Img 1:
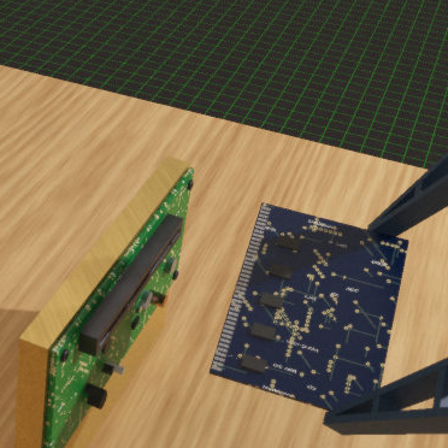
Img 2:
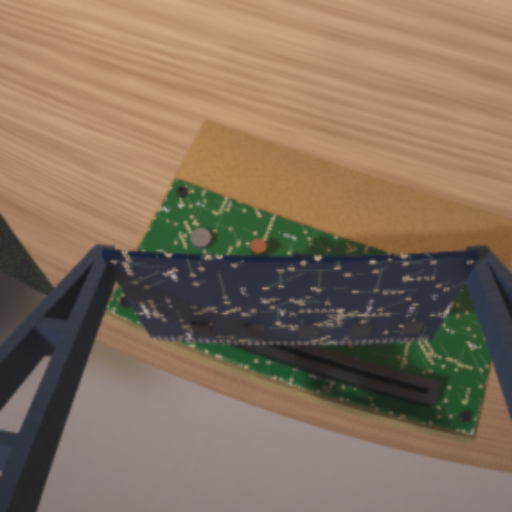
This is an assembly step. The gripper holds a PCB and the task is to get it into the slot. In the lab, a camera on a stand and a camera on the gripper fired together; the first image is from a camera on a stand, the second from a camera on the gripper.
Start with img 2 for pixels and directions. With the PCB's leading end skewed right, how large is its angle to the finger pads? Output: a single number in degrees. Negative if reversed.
0

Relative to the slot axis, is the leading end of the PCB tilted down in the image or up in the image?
Down

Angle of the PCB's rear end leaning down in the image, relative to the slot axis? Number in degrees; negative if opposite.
-4

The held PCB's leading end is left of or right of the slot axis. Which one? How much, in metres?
Left, 0.0114 m

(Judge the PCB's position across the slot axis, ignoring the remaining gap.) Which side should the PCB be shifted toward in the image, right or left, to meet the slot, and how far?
Right, 11.4 mm

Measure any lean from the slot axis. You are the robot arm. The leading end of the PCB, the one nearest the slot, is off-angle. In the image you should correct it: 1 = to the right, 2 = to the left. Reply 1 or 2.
2

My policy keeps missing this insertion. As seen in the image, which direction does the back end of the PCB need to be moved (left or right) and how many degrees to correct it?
Right, 6 degrees

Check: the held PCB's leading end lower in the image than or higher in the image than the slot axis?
Lower

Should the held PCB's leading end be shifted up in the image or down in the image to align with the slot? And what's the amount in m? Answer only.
Up, 0.0030 m

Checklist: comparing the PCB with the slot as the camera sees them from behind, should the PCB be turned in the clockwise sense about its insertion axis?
Yes

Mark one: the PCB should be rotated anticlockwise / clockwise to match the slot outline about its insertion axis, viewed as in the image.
clockwise
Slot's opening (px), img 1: (143, 282)
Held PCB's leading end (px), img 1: (236, 282)
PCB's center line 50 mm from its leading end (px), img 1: (374, 321)
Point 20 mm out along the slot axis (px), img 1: (192, 299)
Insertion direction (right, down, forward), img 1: [-0.87, -0.29, 0.40]
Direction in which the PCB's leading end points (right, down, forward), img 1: [-0.92, -0.27, 0.29]
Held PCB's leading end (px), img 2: (291, 342)
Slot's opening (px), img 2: (316, 358)
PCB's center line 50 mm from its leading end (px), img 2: (290, 271)
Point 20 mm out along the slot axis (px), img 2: (324, 344)
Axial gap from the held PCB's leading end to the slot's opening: 0.0331 m
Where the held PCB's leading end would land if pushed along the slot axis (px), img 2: (282, 365)
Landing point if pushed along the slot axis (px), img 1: (154, 256)
